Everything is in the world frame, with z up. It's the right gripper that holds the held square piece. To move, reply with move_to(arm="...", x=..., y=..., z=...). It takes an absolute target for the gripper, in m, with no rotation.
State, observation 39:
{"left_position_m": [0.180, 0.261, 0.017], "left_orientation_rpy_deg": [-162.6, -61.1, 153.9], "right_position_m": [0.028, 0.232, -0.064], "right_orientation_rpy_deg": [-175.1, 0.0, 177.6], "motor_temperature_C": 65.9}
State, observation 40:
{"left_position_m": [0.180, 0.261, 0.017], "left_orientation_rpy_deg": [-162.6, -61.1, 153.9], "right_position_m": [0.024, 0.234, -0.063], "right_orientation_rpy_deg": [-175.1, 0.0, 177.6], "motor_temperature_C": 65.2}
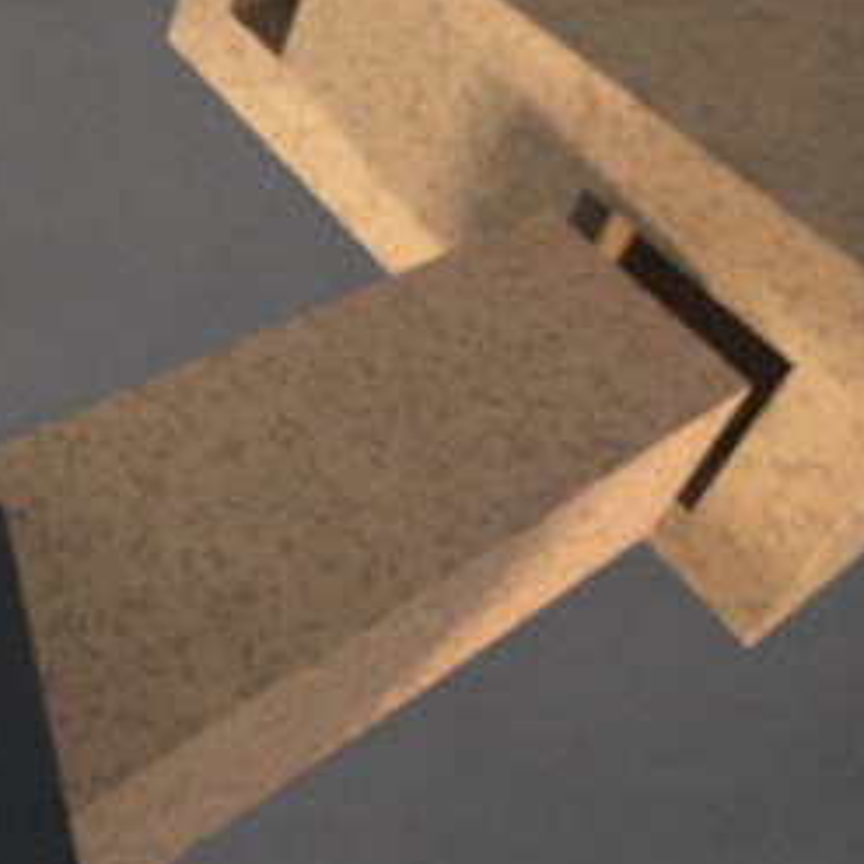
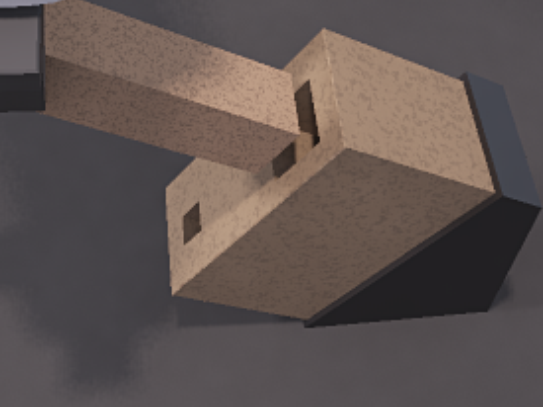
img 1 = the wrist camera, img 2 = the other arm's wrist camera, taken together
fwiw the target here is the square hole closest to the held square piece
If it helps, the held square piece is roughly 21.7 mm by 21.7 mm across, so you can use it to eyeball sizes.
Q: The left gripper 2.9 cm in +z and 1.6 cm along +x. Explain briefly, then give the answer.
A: Now at [0.180, 0.261, 0.017]
Move by [0.016, 0.000, 0.029]
x: 0.180 + 0.016 = 0.196
y: 0.261 + 0.000 = 0.261
z: 0.017 + 0.029 = 0.046
Answer: move_to(arm="left", x=0.196, y=0.261, z=0.046)

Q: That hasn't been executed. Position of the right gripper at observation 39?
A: [0.028, 0.232, -0.064]

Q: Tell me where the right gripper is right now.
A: [0.024, 0.234, -0.063]
